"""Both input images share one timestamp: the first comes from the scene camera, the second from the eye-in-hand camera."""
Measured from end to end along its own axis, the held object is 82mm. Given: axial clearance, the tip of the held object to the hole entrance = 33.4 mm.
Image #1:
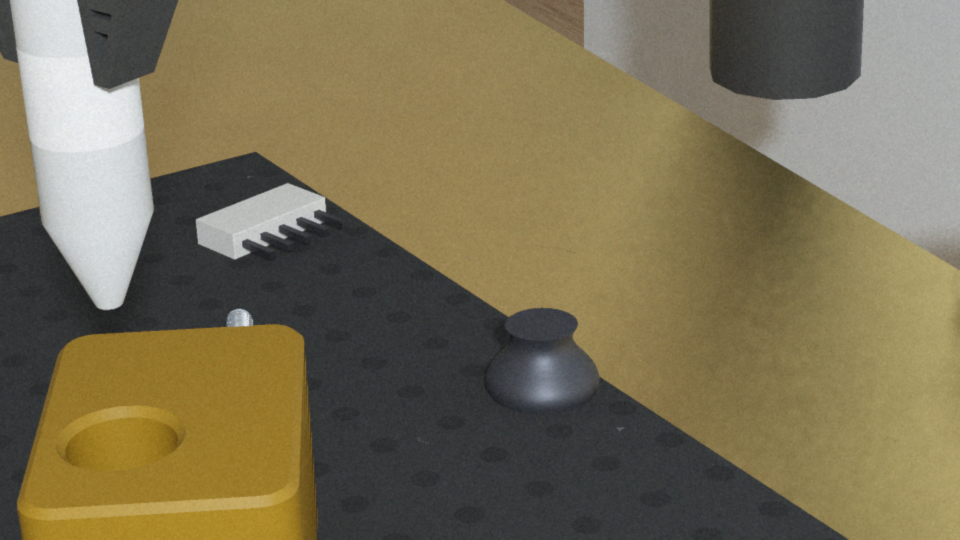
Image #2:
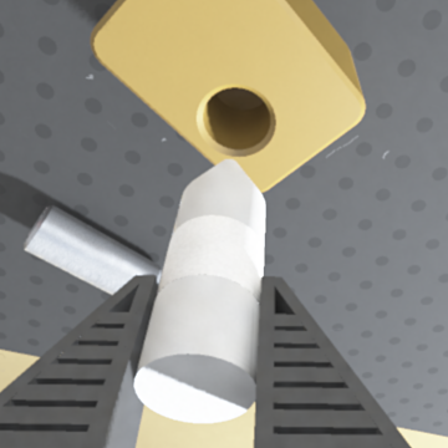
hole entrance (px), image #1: x=120, y=437
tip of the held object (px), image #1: x=109, y=303
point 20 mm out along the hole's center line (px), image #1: x=111, y=359
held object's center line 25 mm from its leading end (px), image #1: x=95, y=199
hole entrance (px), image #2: x=236, y=122
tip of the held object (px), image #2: x=229, y=167
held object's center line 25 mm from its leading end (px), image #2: x=222, y=215
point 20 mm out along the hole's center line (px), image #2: x=232, y=149
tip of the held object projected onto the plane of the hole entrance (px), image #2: x=236, y=118
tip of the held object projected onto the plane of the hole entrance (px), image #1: x=125, y=434

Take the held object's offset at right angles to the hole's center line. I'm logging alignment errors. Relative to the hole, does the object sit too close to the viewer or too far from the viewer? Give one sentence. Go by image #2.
It sits too close to the viewer.

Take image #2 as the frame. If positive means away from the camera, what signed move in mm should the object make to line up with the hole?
+1.5 mm
